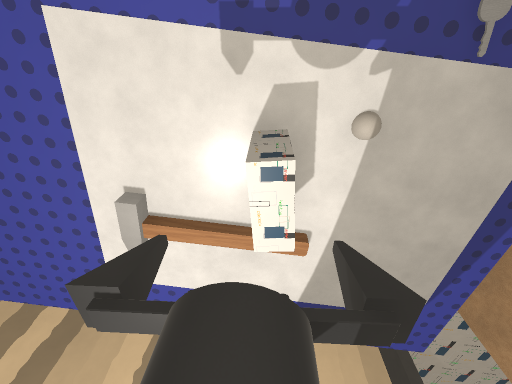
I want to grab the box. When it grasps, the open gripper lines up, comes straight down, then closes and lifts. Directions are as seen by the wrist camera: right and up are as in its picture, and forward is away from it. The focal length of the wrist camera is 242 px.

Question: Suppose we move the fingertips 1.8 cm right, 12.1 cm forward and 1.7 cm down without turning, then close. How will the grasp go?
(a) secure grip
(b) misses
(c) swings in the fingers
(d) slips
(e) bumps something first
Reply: a

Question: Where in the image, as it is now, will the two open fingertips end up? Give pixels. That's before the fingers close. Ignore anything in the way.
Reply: [223, 233] and [314, 236]

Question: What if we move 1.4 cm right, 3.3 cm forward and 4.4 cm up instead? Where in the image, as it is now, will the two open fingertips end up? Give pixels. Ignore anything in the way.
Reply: [201, 172] and [337, 175]

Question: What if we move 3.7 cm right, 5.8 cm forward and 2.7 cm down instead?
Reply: [235, 257] and [355, 261]
